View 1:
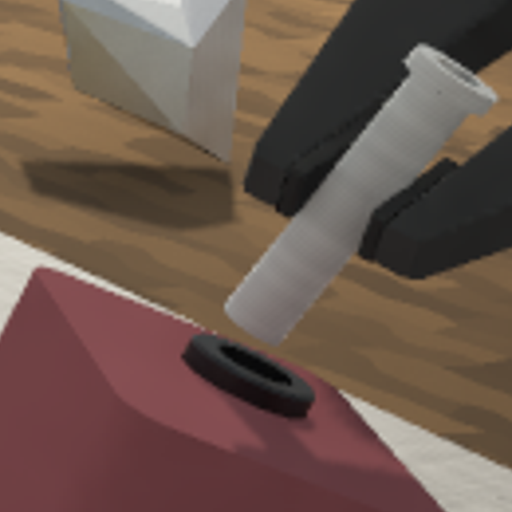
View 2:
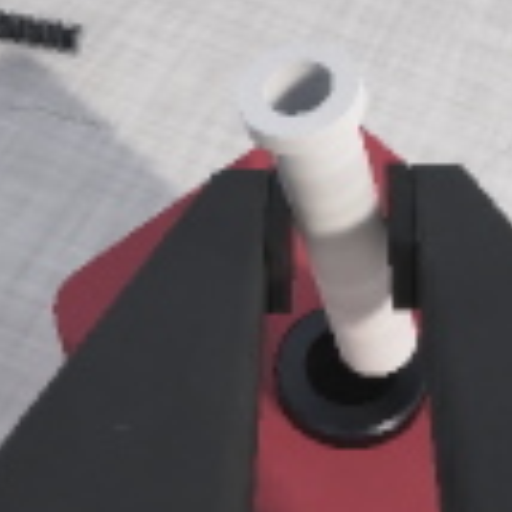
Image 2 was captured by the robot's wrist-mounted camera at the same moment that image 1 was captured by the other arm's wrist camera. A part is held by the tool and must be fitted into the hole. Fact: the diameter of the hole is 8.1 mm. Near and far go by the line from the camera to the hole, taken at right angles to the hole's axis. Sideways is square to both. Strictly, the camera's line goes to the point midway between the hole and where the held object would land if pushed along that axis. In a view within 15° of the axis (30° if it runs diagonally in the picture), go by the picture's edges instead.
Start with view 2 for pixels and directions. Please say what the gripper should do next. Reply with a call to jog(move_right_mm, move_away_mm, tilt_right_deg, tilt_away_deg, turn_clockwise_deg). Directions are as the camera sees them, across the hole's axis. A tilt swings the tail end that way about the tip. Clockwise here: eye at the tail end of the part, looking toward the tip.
jog(-2.3, -0.1, 10, 0, 0)
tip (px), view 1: (251, 324)
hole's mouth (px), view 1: (255, 364)
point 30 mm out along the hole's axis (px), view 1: (402, 100)
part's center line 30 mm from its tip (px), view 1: (444, 88)
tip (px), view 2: (377, 340)
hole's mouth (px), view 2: (351, 364)
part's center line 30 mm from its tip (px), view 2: (304, 105)
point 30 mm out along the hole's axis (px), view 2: (348, 136)
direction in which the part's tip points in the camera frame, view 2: [0.20, 0.69, 0.70]
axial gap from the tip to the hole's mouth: 3 mm
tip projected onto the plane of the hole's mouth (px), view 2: (377, 362)
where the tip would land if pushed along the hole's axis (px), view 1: (235, 353)
